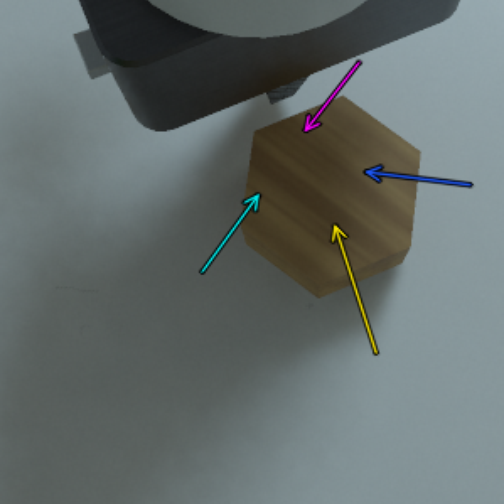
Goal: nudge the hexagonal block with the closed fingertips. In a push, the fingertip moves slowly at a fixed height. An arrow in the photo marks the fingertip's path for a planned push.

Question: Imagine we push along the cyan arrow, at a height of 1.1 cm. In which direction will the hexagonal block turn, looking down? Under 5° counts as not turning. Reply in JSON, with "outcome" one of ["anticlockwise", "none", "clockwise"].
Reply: {"outcome": "clockwise"}
